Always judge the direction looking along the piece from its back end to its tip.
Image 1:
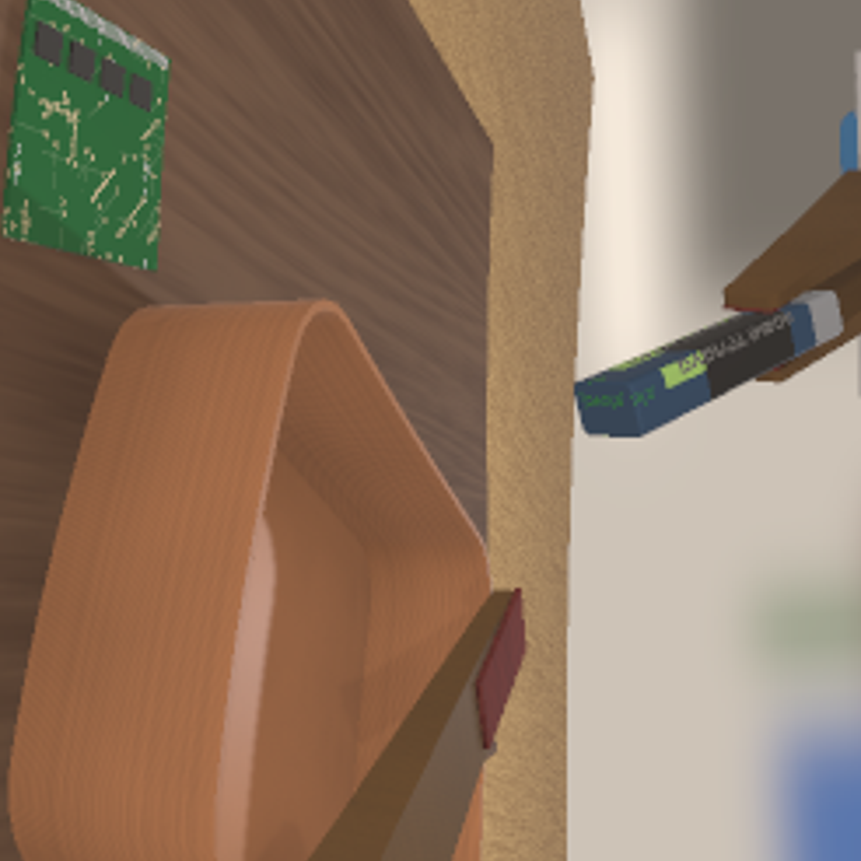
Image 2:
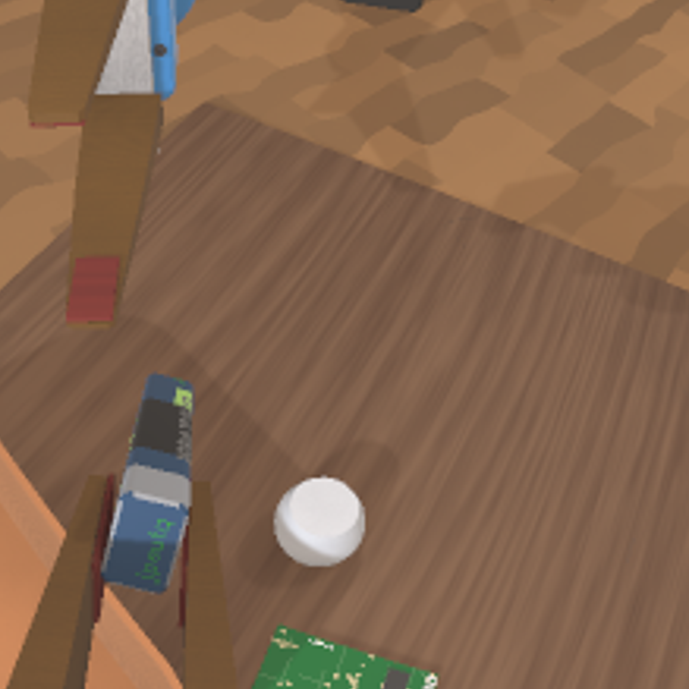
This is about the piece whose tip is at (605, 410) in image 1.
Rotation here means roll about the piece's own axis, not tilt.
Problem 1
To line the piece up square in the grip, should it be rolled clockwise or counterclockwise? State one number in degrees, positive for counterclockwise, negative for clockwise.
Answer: 12

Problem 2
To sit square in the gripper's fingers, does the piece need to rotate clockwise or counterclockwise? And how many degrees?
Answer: Counterclockwise, 12°

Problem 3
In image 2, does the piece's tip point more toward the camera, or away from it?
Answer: Away
